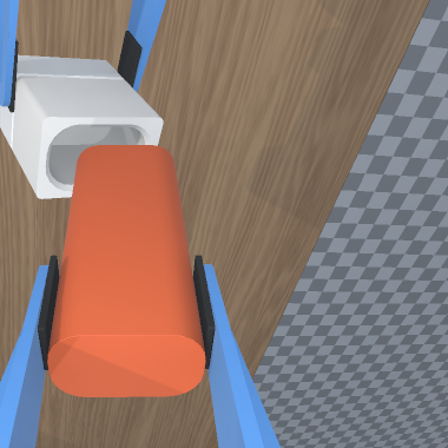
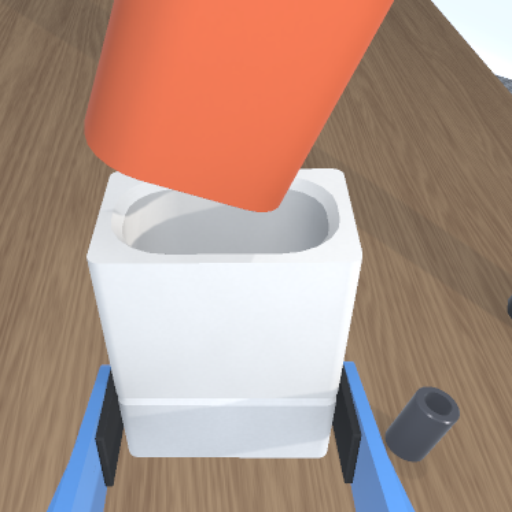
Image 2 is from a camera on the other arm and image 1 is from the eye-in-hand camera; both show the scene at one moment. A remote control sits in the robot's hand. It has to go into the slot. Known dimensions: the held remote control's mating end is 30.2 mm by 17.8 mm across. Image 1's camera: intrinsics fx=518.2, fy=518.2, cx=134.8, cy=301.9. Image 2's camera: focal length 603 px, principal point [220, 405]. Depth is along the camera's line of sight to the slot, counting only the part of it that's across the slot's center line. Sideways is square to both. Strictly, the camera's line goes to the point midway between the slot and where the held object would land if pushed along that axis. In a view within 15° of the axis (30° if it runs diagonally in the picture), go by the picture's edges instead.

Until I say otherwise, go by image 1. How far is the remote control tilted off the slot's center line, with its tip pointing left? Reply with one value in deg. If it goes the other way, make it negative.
-17

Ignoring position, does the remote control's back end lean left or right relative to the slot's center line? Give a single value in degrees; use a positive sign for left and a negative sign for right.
+17

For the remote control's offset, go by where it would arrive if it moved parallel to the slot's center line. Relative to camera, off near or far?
Far

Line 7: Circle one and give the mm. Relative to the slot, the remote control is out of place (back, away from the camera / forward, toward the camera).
Back, away from the camera, 3.7 mm

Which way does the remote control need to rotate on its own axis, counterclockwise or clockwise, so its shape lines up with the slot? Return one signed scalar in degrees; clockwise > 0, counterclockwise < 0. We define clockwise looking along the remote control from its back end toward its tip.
+11

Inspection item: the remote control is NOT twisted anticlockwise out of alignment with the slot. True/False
False

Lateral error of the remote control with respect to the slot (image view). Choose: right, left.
Right

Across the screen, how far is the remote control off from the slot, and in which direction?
3.9 mm to the right

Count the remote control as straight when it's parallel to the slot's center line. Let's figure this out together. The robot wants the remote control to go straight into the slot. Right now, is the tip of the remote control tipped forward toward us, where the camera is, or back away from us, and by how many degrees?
Back away from us, 18 degrees.

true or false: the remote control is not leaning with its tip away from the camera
false

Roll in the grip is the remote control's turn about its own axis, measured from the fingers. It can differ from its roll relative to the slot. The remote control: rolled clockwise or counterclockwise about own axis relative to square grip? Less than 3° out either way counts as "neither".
neither
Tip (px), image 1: [125, 172]
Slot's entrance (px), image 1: [100, 158]
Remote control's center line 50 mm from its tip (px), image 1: [126, 271]
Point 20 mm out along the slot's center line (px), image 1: [125, 193]
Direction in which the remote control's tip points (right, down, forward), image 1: [-0.02, -0.66, 0.75]
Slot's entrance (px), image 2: [225, 211]
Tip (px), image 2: [187, 159]
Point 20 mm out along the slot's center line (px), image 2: [222, 74]
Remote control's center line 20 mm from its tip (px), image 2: [244, 16]
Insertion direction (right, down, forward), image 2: [0.02, 0.66, 0.75]
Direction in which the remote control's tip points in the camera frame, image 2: [-0.39, 0.58, 0.71]
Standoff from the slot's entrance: 8.4 mm
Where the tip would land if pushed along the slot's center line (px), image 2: [191, 211]
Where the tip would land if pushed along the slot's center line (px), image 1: [115, 158]

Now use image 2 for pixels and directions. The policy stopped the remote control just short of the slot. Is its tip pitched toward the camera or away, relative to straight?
Its tip is pitched away from the camera.

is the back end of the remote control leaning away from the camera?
no

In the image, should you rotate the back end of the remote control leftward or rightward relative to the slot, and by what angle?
Leftward, 24°
